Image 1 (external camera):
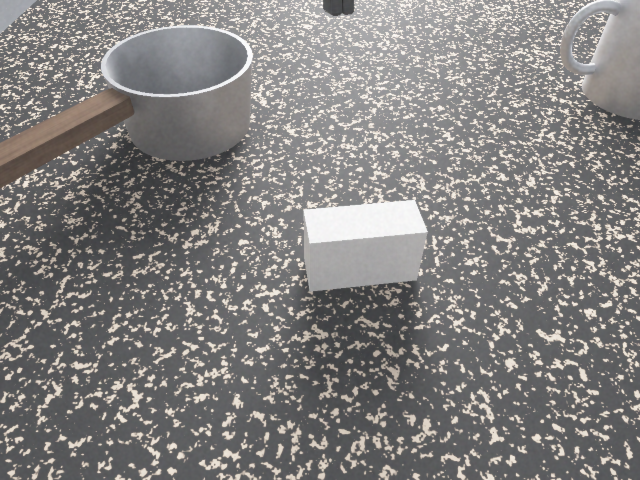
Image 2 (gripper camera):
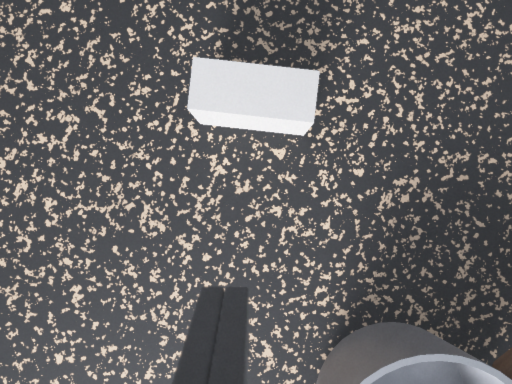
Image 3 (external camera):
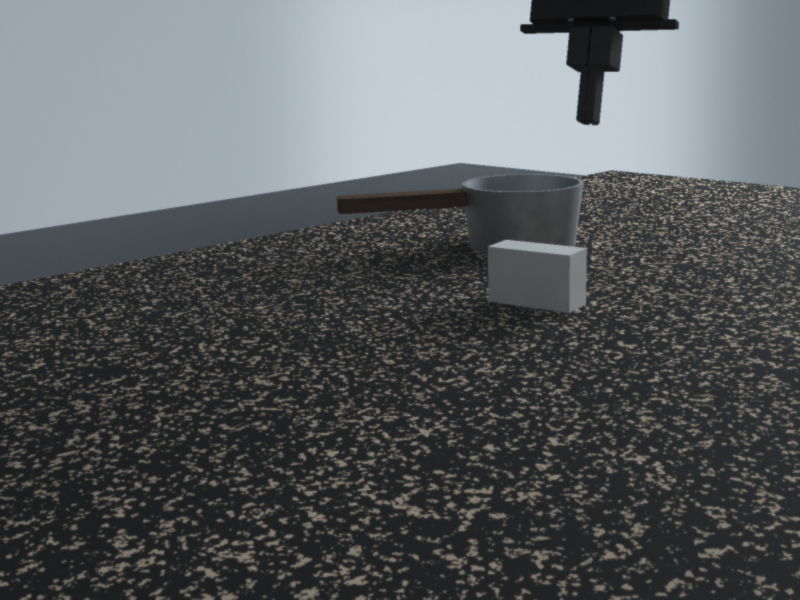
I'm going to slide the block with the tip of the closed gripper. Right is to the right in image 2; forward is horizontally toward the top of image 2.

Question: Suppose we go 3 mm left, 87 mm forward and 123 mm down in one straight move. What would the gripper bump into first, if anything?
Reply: The block
